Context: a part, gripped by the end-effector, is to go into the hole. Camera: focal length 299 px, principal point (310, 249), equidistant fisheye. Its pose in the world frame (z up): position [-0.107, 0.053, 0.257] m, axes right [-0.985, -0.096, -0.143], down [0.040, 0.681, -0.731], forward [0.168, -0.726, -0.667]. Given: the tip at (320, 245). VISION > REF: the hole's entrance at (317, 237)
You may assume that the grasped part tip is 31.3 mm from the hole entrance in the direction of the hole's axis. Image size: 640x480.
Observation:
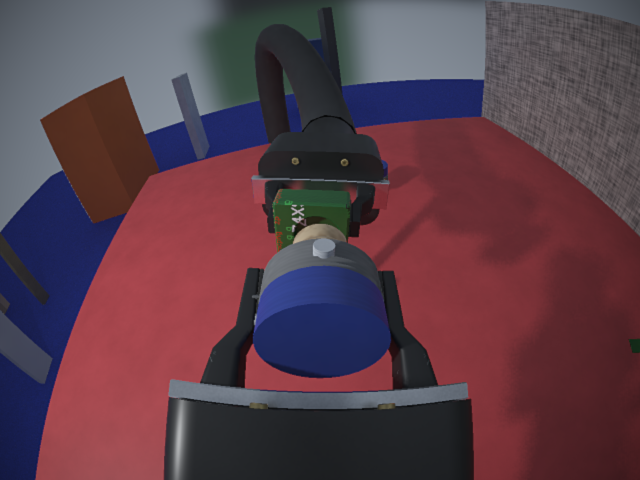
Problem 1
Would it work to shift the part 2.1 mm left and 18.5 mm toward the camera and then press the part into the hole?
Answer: Not yet. That move goes the wrong way. Swing the part's rear end 6° left, pivoting on its tip. Move the part 2.1 mm left and 18.5 mm away from the camera. Then push it straight in.
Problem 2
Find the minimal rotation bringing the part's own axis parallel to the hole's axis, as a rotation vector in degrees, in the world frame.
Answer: [2, 0, -5]
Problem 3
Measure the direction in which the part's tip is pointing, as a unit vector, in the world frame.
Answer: [0.09, -0.99, -0.07]
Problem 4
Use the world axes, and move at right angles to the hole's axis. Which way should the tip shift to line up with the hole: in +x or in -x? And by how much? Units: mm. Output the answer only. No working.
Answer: +x, 6.3 mm
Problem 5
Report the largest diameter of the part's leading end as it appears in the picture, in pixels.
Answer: 51 px
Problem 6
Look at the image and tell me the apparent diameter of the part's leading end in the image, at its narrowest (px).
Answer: 40 px
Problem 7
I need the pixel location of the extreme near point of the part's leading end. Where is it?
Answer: (323, 223)
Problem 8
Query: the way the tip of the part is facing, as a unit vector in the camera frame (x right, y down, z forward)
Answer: [0.01, -0.62, 0.78]
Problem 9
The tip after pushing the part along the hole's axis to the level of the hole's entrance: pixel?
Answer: (325, 209)
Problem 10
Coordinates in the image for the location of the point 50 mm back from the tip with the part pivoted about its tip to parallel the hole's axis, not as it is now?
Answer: (306, 340)
